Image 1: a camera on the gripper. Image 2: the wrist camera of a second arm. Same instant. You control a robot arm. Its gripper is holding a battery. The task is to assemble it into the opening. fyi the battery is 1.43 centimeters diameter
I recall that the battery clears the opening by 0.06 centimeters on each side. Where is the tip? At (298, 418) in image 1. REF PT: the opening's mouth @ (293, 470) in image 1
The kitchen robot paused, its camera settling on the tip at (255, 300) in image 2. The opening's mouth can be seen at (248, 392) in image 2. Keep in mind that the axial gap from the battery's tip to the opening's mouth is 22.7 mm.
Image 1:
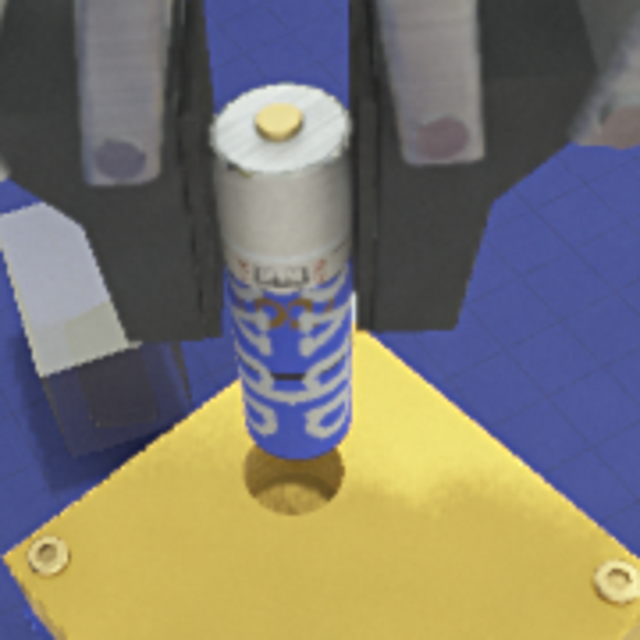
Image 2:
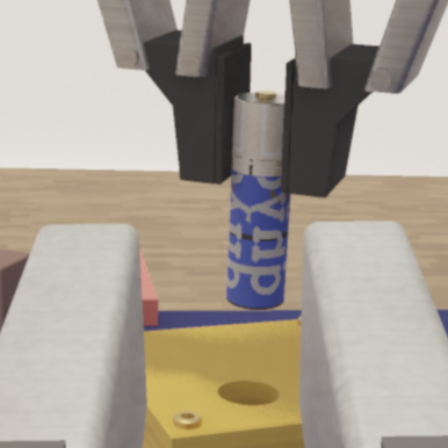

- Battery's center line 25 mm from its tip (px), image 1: (290, 295)
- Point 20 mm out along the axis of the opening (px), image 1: (288, 401)
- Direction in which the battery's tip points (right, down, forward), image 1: [0.15, 0.57, 0.80]
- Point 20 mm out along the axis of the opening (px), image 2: (253, 316)
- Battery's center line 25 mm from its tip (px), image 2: (260, 202)
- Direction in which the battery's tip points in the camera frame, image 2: [-0.04, 0.94, 0.35]
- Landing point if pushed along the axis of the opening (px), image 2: (249, 385)
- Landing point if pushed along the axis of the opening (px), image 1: (302, 495)

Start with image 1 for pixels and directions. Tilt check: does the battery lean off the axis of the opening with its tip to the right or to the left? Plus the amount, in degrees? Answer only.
0.4° right

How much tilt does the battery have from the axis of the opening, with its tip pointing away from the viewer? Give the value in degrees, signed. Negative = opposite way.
-4.2

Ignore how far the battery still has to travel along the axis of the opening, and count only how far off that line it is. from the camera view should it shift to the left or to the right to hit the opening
to the left

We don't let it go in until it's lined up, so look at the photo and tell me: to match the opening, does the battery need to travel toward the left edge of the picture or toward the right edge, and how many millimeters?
Toward the left edge, 1.1 mm

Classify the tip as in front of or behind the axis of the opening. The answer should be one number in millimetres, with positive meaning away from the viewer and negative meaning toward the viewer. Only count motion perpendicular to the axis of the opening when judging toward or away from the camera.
-4.5

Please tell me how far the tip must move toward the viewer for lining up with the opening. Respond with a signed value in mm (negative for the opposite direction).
-4.5

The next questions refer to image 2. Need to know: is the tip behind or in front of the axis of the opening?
Behind

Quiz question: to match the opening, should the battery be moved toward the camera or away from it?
Toward it
